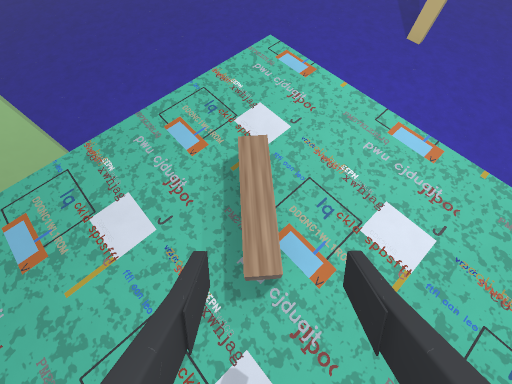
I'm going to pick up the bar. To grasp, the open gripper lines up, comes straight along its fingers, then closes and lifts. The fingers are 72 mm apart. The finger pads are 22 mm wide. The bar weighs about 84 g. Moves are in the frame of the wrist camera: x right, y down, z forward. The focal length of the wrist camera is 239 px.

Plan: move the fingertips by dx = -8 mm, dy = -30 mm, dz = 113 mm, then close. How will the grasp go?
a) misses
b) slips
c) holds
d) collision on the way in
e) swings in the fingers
c

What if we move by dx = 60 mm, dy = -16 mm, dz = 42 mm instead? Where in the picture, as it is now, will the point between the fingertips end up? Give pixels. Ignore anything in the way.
(355, 226)

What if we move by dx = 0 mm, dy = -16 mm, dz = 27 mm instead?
(273, 230)

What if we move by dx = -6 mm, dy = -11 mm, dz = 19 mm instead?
(263, 241)

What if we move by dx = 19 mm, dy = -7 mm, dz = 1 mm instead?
(311, 254)

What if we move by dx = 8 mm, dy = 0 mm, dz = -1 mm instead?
(292, 269)

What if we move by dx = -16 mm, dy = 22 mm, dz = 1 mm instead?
(246, 308)
